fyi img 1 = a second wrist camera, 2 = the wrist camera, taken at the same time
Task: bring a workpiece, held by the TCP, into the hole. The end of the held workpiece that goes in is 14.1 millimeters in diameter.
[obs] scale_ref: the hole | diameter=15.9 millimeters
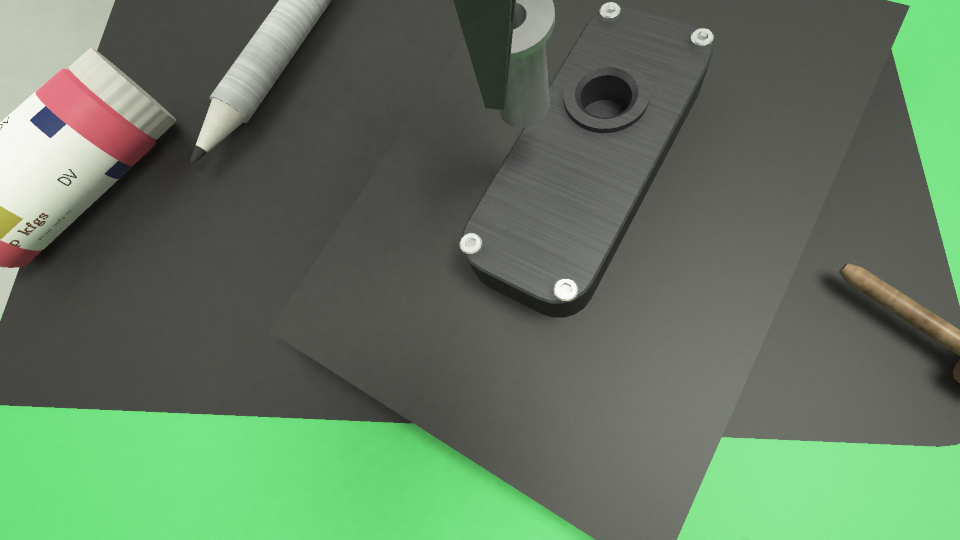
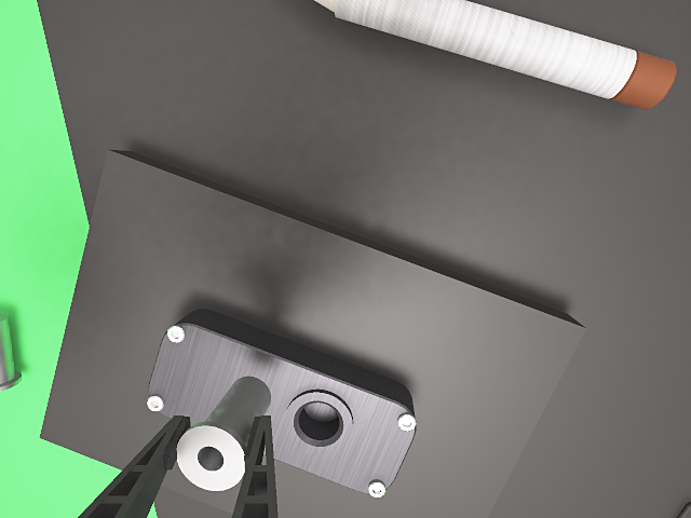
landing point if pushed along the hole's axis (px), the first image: (529, 144)
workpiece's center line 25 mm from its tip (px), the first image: (513, 40)
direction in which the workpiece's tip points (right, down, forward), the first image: [0.17, 0.28, 0.94]
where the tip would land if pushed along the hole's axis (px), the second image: (265, 369)
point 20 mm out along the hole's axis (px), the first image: (610, 45)
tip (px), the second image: (250, 395)
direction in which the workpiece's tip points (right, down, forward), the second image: [0.14, -0.19, 0.97]
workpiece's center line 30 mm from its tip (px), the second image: (213, 453)
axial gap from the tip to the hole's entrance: 19.1 mm

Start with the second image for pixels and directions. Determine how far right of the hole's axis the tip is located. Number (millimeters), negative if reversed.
-25.9

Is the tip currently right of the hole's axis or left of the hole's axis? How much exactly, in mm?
left, 25.9 mm
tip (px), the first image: (523, 105)
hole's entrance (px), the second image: (318, 424)
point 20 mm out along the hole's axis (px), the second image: (310, 458)

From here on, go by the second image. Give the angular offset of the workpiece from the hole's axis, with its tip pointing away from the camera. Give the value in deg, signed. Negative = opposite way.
-1.1
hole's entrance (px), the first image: (606, 92)

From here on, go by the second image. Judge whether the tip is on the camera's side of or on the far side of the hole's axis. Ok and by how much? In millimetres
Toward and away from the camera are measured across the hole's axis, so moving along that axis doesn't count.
camera's side, 13.2 mm

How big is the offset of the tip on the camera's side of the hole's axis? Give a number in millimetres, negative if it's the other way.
13.2

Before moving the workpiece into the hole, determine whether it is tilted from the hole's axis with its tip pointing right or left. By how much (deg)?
right, 2.3°

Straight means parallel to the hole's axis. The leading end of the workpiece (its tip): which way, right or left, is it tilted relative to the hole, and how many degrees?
Right, 2.3°
